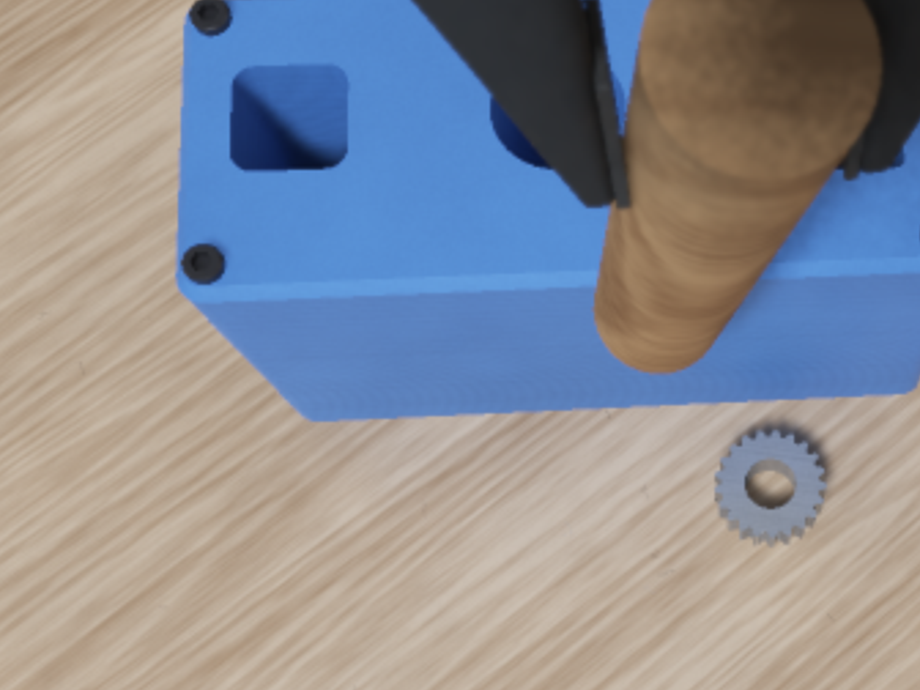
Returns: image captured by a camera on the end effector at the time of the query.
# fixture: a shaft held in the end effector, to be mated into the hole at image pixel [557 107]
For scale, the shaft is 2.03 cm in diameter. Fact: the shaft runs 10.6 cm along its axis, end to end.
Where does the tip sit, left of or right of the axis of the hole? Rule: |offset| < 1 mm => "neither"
right
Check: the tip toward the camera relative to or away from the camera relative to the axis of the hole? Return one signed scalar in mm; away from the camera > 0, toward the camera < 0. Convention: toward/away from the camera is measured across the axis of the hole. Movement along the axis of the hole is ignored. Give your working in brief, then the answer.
Tip at (658, 310), hole at (557, 107)
Gap along the axis ≈ 9.0 mm
Pushed straight in, it lands at (661, 331)
Its miss has a component of 238.0 px toward the camera
Scale that way ≈ 5.56 px/mm
Offset = 238.0 / 5.56 = 42.8 mm
Answer: -42.8
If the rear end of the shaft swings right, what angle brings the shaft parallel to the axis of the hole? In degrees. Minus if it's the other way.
-5
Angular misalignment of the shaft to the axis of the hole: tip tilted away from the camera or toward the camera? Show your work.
Tip at (658, 310)
50 mm back along its center line: (691, 230)
If it were straight, that would be at (635, 153)
The difference has a component of 80.2 px toward the camera
At about 7.55 px/mm, that's 80.2 / 7.55 = 10.6 mm
Its rear end leans asin(10.6 / 50) = 12° that way, so its tip points away from the camera
Answer: away
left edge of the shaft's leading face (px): (594, 320)
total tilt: 13°
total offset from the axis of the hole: 43.9 mm
